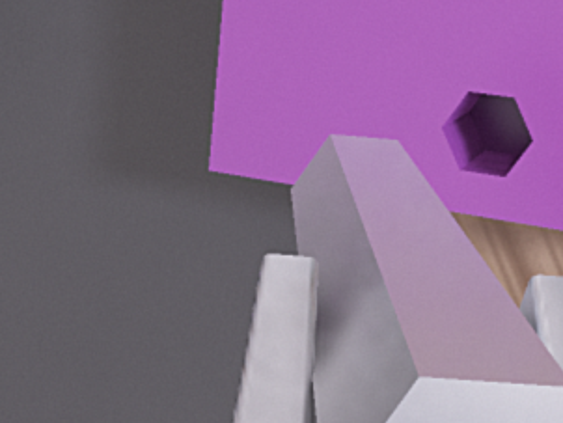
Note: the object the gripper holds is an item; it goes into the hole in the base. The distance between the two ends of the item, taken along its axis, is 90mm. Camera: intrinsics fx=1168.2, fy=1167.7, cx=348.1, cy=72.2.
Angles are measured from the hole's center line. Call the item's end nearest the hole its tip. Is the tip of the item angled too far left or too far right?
Too far left
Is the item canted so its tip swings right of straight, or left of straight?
Left
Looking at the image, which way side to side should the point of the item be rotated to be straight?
Right
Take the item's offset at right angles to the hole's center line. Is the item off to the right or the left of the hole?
It's off to the left.
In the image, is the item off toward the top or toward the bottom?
Top
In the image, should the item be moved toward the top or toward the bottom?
Bottom
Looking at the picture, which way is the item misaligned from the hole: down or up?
Up
